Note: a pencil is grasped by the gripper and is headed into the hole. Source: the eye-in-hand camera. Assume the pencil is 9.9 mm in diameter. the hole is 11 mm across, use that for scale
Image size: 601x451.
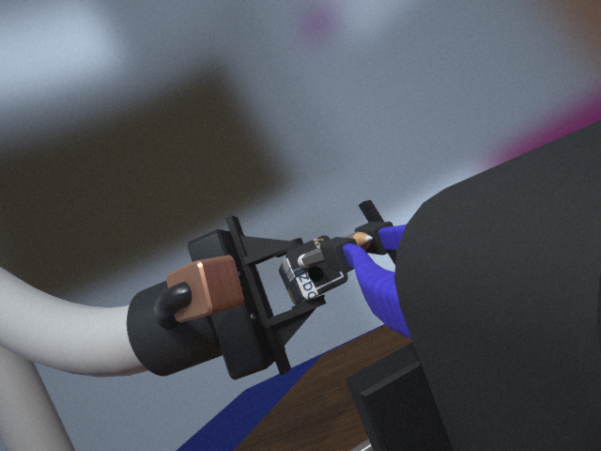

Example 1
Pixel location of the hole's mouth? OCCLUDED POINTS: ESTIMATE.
(316, 274)

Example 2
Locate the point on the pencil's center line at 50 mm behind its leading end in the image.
(320, 255)

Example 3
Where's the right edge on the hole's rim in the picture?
(323, 274)

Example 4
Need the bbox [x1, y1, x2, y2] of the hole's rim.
[308, 267, 323, 281]

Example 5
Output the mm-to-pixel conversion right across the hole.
1.3

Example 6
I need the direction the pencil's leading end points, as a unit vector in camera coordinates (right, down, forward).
[-0.20, 0.16, 0.97]

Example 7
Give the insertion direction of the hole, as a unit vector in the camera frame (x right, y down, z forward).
[-0.12, 0.25, 0.96]

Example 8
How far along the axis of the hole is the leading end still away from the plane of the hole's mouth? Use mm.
Unclear when looking along the axis: roughly 0 to 15 mm. A look from the side would settle it.

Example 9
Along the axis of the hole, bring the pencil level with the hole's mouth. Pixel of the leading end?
(303, 261)

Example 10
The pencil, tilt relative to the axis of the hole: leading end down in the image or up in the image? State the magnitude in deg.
up, 5°

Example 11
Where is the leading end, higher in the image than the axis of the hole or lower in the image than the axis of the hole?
higher

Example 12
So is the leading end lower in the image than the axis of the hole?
no

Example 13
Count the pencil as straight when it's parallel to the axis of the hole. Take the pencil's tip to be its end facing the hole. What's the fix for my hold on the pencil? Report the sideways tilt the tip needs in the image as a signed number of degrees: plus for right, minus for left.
5°
